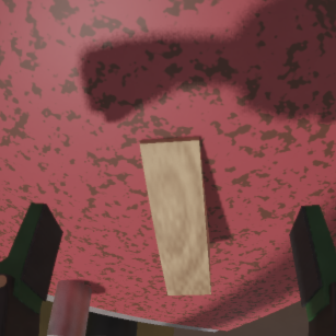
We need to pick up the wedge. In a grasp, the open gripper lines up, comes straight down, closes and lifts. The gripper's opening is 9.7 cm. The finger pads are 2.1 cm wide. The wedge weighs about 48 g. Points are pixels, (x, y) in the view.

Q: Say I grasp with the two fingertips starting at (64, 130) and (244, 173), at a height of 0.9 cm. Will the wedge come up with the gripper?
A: No
